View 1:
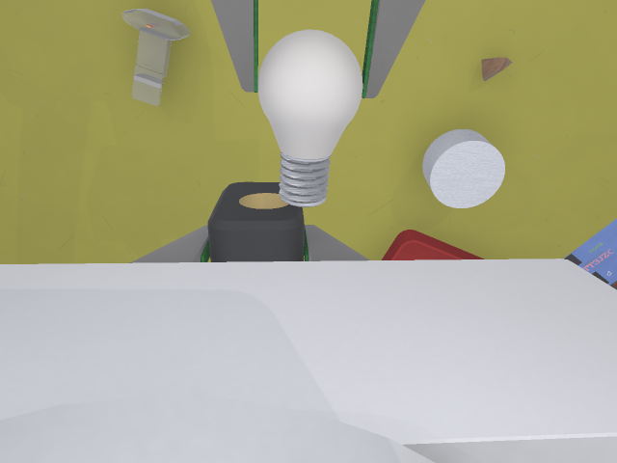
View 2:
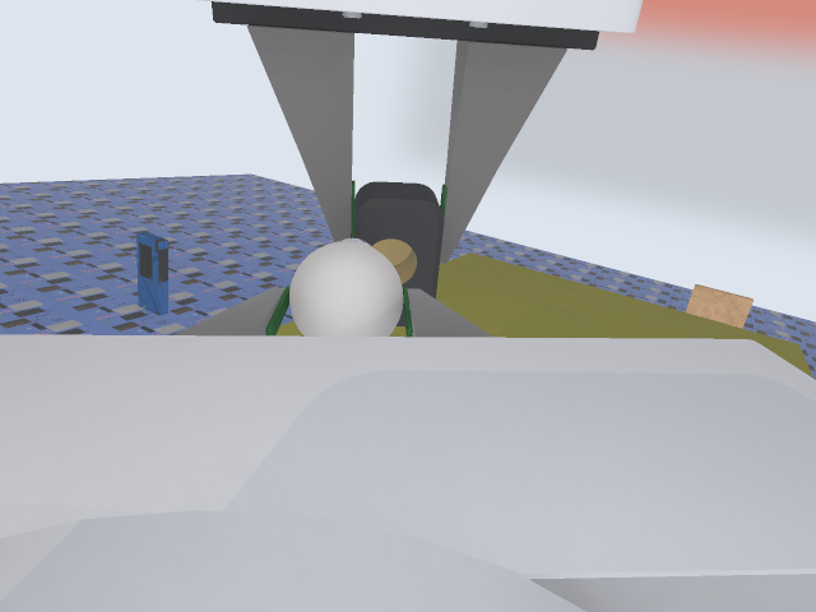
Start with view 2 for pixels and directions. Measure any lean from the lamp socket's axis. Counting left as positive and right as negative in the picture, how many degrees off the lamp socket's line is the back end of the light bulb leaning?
2°
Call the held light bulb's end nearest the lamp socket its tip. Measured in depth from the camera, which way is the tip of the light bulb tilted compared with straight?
Away from the camera
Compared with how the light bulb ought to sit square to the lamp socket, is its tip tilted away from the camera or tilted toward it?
Away from the camera
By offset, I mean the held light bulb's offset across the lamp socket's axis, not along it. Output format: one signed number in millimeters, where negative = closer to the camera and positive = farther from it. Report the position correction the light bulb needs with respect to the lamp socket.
2.4
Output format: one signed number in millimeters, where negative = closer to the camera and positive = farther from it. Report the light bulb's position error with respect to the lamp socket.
-2.4
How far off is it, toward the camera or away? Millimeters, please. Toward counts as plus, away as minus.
+2.4 mm
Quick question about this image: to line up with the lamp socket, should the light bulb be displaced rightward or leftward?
It should be displaced rightward.
